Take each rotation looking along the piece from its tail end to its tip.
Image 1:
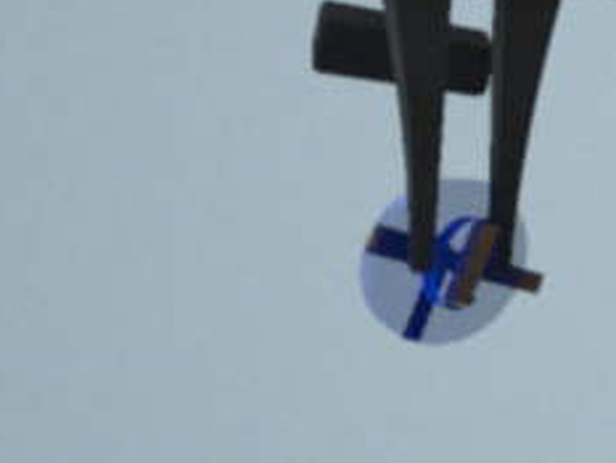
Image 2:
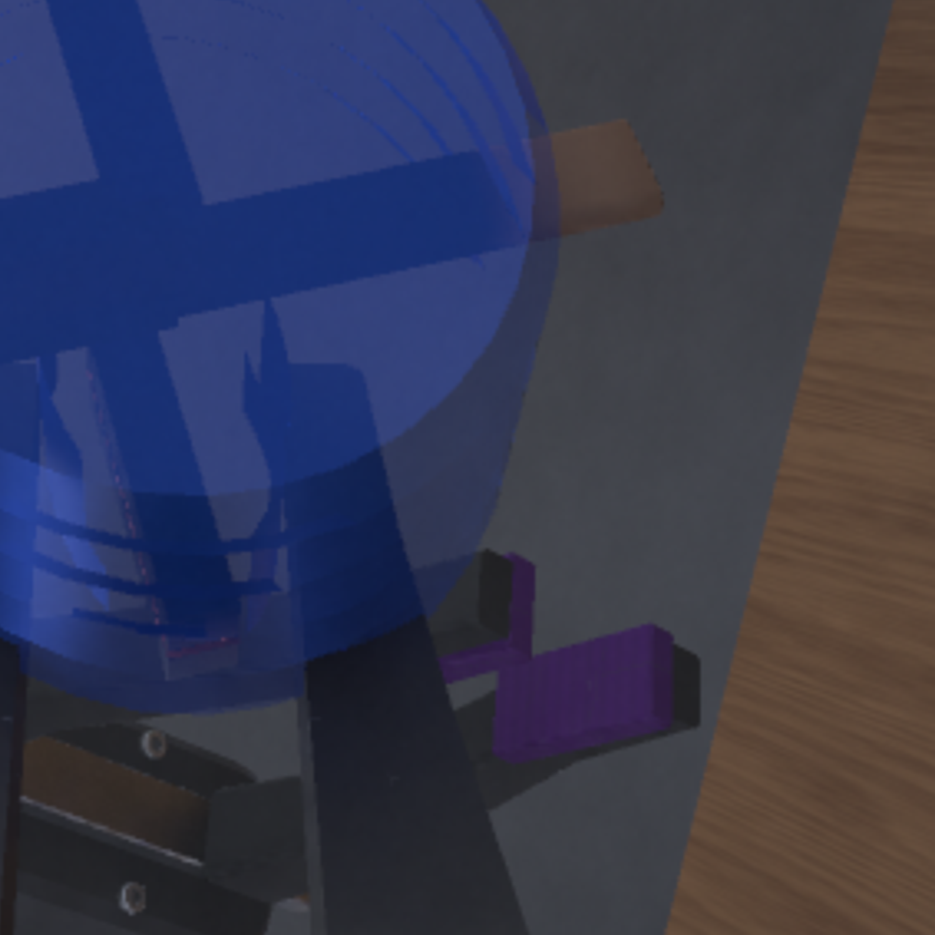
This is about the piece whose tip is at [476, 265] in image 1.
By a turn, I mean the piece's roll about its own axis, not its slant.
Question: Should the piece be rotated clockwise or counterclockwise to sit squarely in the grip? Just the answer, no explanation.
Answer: Clockwise
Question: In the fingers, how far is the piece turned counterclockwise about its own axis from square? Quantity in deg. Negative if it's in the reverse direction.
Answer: 14
